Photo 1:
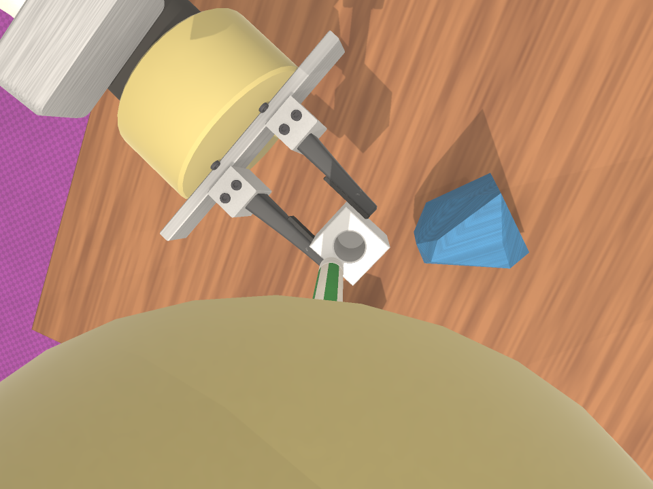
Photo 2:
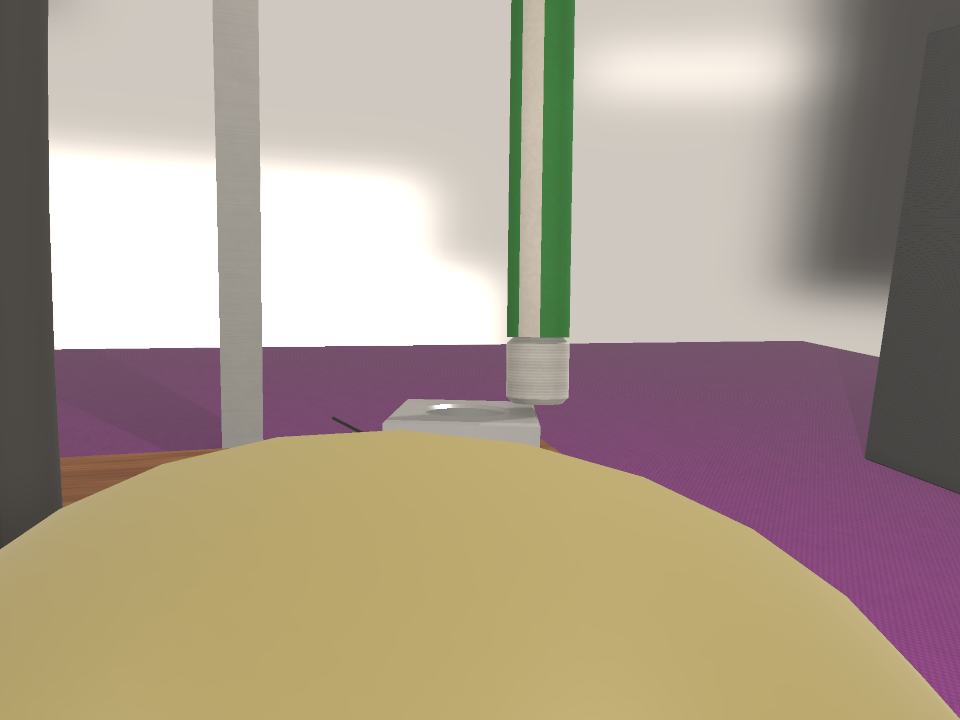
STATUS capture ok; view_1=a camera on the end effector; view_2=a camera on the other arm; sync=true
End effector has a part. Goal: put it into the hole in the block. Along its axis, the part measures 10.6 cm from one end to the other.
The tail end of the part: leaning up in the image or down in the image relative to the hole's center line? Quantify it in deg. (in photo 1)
down, 1°

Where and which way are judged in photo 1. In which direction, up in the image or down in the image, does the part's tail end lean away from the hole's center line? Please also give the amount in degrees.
down, 1°

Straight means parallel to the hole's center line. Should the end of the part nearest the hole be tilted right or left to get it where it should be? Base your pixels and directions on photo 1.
right

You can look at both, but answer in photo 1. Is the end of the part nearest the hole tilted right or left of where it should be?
left

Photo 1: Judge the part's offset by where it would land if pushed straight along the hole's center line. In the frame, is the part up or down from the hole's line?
It's down from the line in the frame.

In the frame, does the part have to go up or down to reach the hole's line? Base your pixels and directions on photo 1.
It has to go up in the frame.

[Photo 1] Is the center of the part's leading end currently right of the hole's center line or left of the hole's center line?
left

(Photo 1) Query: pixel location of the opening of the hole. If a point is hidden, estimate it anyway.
(349, 246)

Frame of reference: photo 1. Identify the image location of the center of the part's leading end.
(331, 268)

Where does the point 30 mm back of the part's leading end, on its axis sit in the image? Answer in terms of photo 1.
(328, 289)

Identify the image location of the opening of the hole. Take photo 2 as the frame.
(465, 409)

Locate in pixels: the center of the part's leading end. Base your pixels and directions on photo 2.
(537, 402)

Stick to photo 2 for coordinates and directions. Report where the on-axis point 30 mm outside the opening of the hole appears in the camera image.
(468, 223)

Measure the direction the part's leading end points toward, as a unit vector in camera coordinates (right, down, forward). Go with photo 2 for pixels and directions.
[-0.01, 1.00, 0.03]

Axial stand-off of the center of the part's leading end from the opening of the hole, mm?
1.4 mm

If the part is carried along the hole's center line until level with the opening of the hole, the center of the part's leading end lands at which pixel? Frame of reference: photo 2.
(536, 411)

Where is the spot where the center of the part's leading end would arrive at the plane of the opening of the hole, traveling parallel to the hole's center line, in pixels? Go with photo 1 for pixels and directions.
(331, 267)
